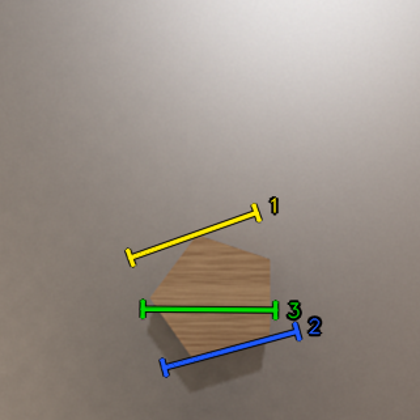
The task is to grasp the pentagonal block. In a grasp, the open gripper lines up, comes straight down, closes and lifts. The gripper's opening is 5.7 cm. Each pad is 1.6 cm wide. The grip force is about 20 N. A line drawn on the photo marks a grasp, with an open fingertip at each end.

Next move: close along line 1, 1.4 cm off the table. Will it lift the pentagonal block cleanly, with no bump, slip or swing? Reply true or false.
false
